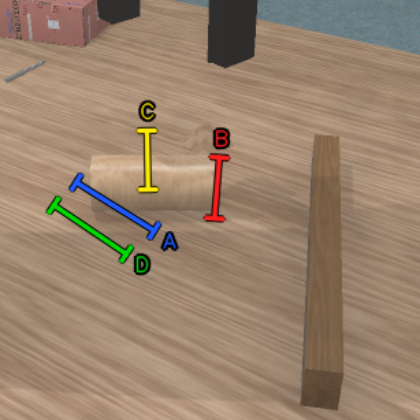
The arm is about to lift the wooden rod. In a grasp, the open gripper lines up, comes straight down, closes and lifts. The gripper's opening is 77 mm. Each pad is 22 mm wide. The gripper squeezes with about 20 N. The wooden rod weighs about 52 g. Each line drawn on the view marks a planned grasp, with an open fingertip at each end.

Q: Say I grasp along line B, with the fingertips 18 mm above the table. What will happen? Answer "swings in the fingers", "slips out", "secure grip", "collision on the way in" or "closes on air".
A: secure grip
